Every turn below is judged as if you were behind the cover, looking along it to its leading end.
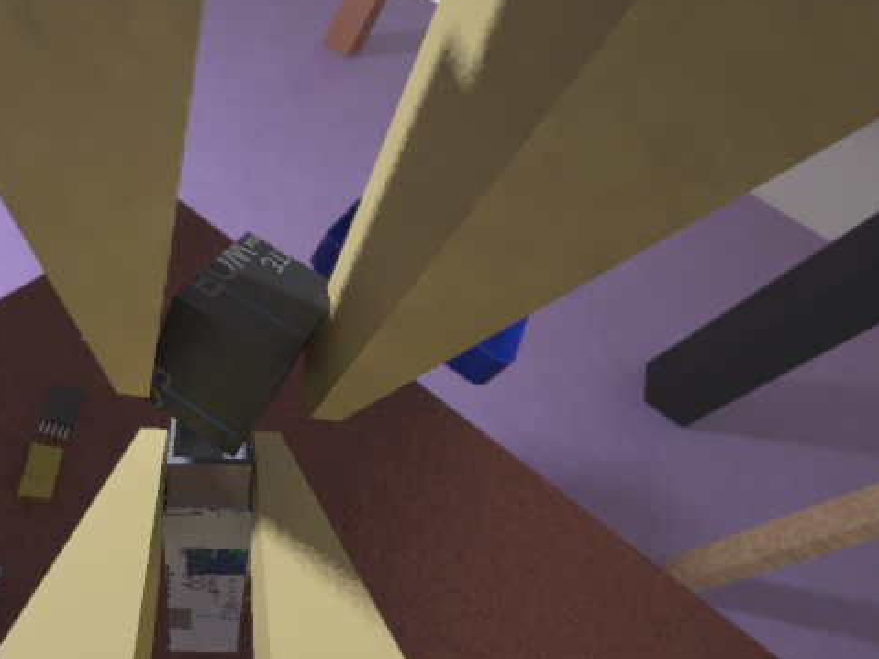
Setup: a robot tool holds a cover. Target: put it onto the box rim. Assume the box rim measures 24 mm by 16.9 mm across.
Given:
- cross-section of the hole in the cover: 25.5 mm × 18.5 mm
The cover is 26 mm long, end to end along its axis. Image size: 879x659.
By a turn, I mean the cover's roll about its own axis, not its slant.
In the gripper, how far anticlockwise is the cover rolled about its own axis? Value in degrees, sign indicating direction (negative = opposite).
-27
